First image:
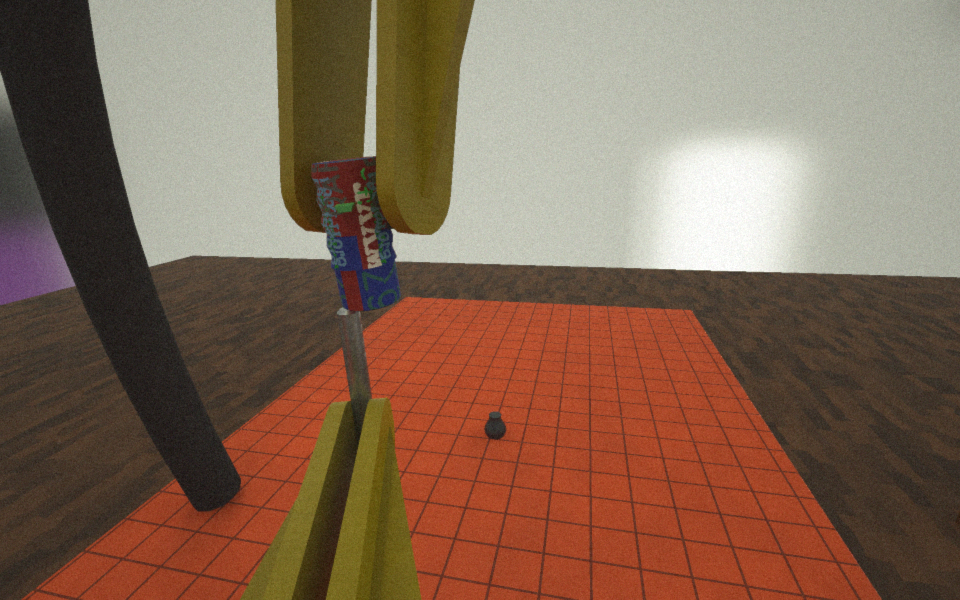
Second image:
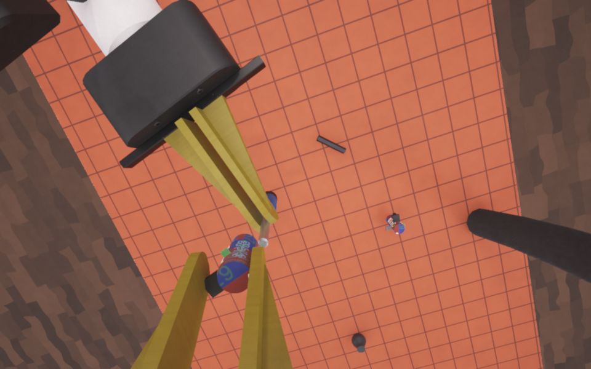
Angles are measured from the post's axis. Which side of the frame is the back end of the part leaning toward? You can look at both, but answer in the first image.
Left
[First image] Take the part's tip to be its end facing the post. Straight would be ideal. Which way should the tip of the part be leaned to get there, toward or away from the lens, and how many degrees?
Toward the lens, 3°
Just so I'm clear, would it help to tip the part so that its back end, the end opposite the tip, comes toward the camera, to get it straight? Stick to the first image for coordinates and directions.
No
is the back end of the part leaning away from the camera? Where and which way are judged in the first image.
no
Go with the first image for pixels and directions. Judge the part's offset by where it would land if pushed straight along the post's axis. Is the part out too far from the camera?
No
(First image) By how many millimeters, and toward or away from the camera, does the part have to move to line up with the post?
7 mm away from the camera.
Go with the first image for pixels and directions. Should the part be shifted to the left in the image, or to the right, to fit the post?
It should be shifted to the left.
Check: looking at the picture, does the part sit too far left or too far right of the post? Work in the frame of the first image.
Too far right
